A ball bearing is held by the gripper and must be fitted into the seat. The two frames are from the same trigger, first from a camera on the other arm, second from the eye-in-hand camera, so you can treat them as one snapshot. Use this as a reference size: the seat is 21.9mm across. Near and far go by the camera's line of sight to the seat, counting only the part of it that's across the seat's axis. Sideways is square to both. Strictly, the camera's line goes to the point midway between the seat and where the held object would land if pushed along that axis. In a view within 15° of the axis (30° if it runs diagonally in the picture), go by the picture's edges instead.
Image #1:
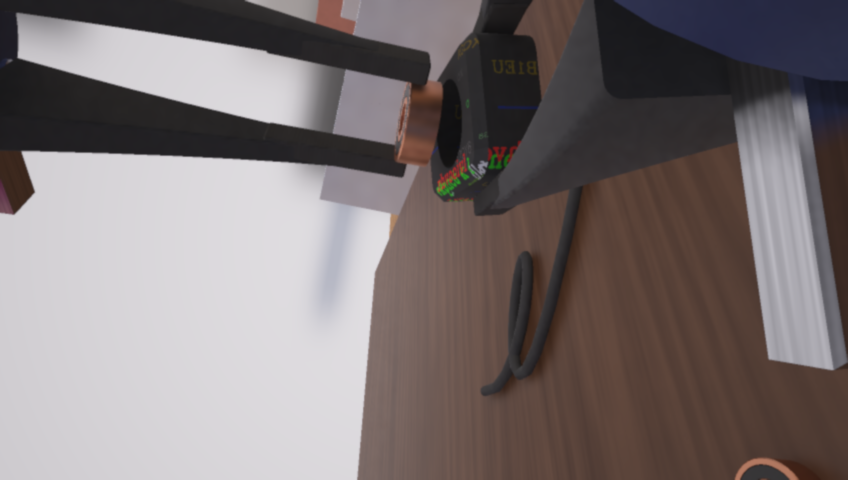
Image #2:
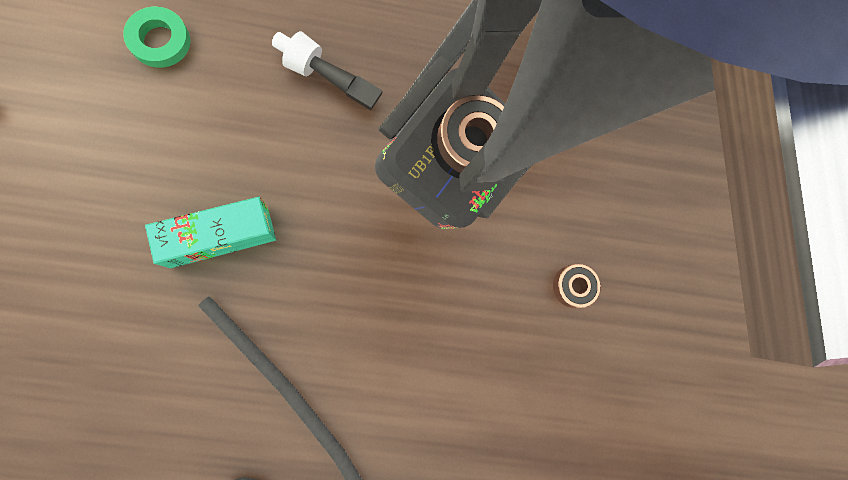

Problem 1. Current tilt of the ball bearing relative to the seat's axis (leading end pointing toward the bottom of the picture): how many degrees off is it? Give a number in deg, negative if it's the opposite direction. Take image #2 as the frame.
+10
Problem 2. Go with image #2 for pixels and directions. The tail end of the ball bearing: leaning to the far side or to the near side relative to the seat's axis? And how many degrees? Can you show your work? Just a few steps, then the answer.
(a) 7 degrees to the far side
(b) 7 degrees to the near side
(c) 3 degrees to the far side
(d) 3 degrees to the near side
Leading end at (473, 139)
10 mm back along its center line: (481, 128)
If it were straight, that would be at (488, 132)
The difference has a component of 4.1 px to the near side
At about 3.41 px/mm, that's 4.1 / 3.41 = 1.2 mm
Its tail end leans asin(1.2 / 10) = 7° that way, so its leading end points to the far side
Final answer: b
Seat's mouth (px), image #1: (448, 124)
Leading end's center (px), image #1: (431, 125)
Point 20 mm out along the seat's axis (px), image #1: (368, 124)
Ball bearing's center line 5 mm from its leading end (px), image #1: (411, 121)
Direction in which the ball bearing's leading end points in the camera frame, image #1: [0.97, 0.14, 0.18]
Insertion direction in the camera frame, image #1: [0.97, -0.05, 0.24]
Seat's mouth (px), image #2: (466, 142)
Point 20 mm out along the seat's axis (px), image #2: (496, 127)
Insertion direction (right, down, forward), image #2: [-0.30, 0.01, 0.95]
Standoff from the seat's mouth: 4.4 mm
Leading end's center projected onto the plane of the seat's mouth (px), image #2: (467, 142)
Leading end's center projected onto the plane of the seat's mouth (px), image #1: (448, 125)
